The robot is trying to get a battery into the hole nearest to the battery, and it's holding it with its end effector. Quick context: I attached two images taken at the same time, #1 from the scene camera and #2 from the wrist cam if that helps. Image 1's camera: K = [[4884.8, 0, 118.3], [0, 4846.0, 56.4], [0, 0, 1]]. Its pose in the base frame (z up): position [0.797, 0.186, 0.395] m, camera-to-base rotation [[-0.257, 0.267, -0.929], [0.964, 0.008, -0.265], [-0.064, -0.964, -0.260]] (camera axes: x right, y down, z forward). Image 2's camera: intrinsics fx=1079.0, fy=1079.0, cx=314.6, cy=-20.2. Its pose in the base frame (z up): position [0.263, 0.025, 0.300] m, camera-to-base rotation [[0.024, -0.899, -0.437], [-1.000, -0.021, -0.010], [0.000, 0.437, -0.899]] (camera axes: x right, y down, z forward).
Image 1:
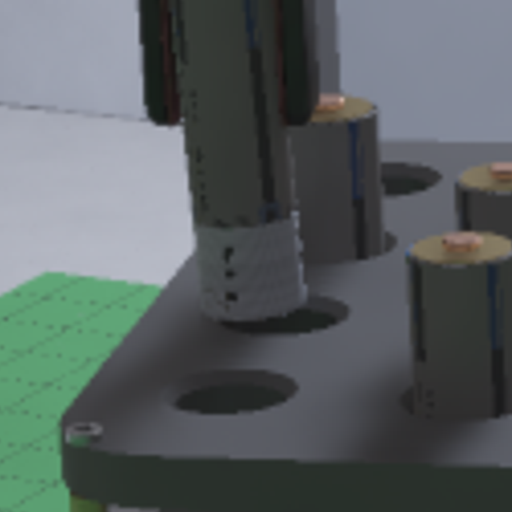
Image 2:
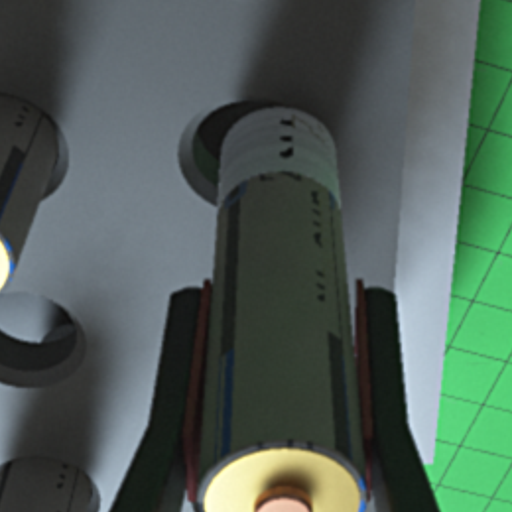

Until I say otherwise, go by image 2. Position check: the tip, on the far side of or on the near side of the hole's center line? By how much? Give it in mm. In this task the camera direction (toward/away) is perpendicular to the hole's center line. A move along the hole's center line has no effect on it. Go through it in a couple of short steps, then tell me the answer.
Image 2: tip at x=278, y=154, hole at x=248, y=156
Image 1: tip at x=253, y=306, hole at x=284, y=314
Let g be the gap along the axis, d the offset away from image 2's camera, and s the offset to the right in image 2
s ≈ 3.7 mm
In image 2 it looks -0.7 mm out along the axis: 0.58 g + 0.82 d - 0.02 s = -0.7
In image 1 it looks 1.4 mm out along the axis: 0.95 g + 0.3 d + 0.09 s = 1.4
Solving: g = 1.8 mm, d = -2.0 mm
=> 2.0 mm to the near side
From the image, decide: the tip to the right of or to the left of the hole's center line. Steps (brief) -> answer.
Tip at x=278, y=154, hole at x=248, y=156
Gap along the axis ≈ 1.7 mm
Pushed straight in, it lands at x=278, y=146
Its miss has a component of 29.2 px right
Scale that way ≈ 7.9 px/mm
Offset = 29.2 / 7.9 = 3.7 mm
=> Right
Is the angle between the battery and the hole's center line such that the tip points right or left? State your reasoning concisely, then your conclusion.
Tip at x=278, y=154
30 mm back along its center line: x=280, y=329
If it were straight, that would be at x=269, y=328
The difference has a component of 11.4 px right
At about 10.0 px/mm, that's 11.4 / 10.0 = 1.1 mm
Its back end leans asin(1.1 / 30) = 2° that way, so its tip points left
=> Left
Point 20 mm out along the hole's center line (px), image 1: x=276, y=175
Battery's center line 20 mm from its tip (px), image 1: x=239, y=166
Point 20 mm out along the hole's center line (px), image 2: x=238, y=262
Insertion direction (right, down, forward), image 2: [0.00, -0.44, 0.90]
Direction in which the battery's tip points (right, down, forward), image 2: [-0.04, -0.44, 0.90]
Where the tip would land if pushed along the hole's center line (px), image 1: x=254, y=317
